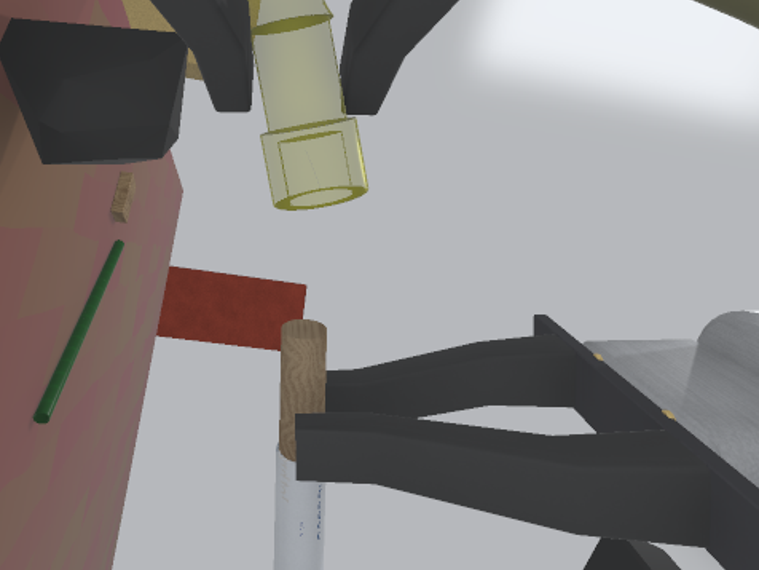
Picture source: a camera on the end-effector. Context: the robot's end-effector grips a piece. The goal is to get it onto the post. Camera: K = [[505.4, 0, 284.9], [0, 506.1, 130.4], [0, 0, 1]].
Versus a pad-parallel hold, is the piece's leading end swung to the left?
no
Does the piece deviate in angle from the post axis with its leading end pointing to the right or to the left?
right
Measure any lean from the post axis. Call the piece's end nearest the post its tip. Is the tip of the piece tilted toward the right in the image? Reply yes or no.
yes
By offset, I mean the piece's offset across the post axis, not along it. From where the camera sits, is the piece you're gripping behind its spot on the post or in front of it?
In front
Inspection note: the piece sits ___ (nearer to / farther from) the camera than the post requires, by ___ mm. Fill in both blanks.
Nearer to, 36.7 mm
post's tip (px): x=304, y=328
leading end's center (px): x=320, y=197
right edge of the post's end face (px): x=327, y=329
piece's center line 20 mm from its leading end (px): x=306, y=118
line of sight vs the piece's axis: 79°
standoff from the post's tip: 50.4 mm
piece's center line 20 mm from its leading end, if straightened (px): x=322, y=117
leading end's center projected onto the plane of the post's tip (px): x=315, y=392
